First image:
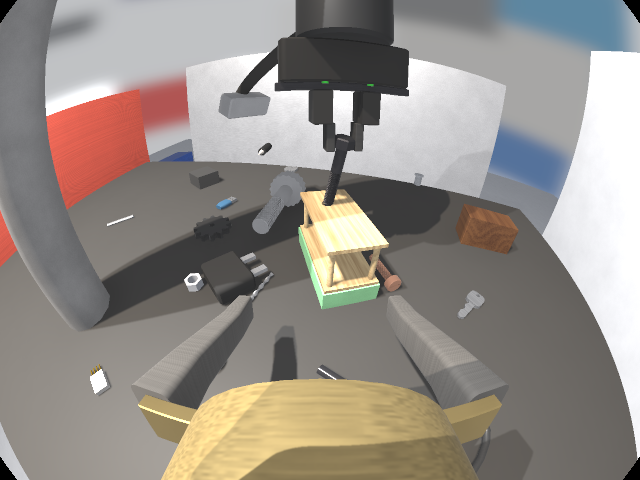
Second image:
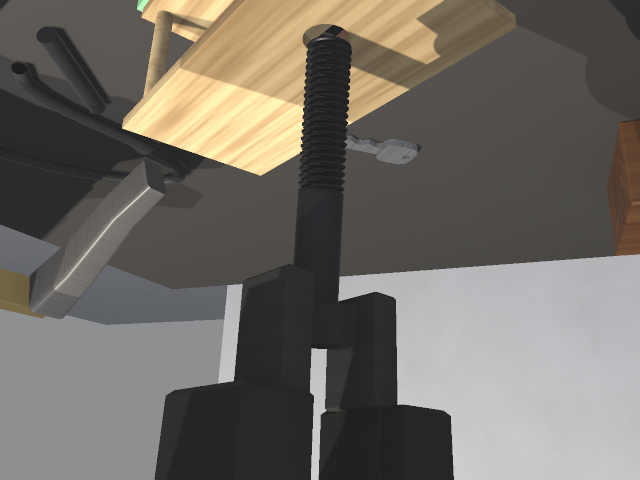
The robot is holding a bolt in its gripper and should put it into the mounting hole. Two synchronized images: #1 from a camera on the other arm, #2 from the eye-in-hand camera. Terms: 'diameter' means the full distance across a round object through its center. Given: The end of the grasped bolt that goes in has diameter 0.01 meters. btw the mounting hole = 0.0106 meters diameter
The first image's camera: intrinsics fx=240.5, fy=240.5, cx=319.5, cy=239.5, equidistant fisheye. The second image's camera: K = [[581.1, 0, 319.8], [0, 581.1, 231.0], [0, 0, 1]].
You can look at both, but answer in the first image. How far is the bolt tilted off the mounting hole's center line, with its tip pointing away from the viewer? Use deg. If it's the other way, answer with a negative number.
7
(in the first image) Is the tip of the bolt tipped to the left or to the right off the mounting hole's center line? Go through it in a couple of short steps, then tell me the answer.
Tip at [328, 202]
50 mm back along its center line: [340, 153]
If it were straight, that would be at [331, 149]
The difference has a component of 9.3 px to the right
At about 1.22 px/mm, that's 9.3 / 1.22 = 7.6 mm
Its rear end leans asin(7.6 / 50) = 9° that way, so its tip points to the left
Answer: Left
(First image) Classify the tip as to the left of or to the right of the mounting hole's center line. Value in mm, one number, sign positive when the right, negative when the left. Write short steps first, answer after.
Tip at [328, 202], mounting hole at [327, 203]
Gap along the axis ≈ 1.0 mm
Pushed straight in, it lands at [328, 203]
Its miss has a component of 0.9 px to the right
Scale that way ≈ 1.08 px/mm
Offset = 0.9 / 1.08 = 0.8 mm
Answer: 0.8
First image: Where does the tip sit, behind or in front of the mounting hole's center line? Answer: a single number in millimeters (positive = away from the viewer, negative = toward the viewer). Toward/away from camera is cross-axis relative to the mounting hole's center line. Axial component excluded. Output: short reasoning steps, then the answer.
The first image: tip at [328, 202], mounting hole at [327, 203]
The second image: tip at [329, 45], mounting hole at [326, 40]
Let g be the gap along the axis, d the offset away from the first image's camera, and s the offset to the right in the first image
s ≈ 0.8 mm
In the first image it looks 1.0 mm out along the axis: 0.89 g + 0.45 d = 1.0
In the second image it looks 0.7 mm across the axis (right is positive): 0.82 d + 0.57 s = 0.7
Solving: g = 1.0 mm, d = 0.3 mm
Answer: 0.3
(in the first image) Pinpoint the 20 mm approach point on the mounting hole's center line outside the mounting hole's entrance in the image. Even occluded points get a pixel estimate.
[328, 183]
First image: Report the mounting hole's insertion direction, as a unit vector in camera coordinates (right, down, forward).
[-0.04, 0.81, 0.58]
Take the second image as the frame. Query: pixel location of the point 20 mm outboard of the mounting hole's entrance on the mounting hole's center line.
[323, 121]
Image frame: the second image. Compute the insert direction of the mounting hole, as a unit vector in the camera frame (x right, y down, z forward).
[0.04, -0.94, 0.33]
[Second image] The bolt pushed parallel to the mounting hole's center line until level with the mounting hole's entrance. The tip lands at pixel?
[329, 41]
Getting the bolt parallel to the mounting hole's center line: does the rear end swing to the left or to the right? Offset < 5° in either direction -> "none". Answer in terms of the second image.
none
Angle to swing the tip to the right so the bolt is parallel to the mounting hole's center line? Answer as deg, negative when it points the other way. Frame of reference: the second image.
-1
